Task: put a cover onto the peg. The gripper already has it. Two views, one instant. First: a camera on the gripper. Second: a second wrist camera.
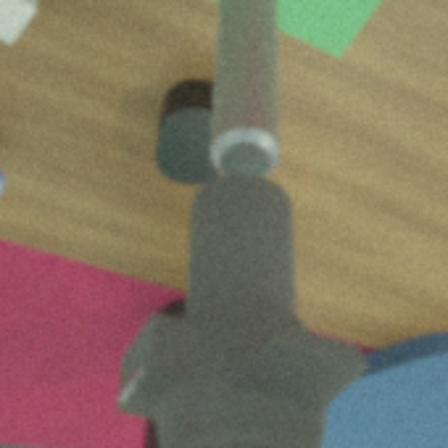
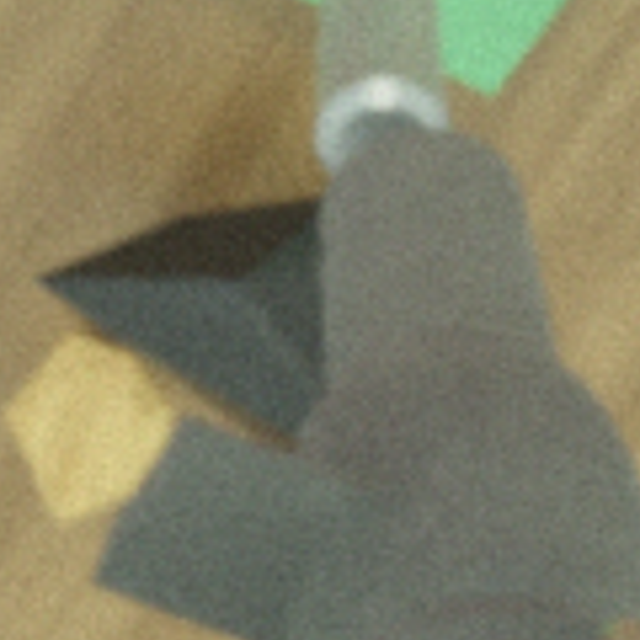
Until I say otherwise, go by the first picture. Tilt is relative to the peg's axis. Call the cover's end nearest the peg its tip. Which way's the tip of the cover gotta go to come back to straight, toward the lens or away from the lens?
Away

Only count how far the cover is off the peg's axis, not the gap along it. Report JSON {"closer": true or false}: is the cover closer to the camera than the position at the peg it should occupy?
{"closer": false}

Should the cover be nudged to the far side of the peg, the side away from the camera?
No

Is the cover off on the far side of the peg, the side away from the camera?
Yes
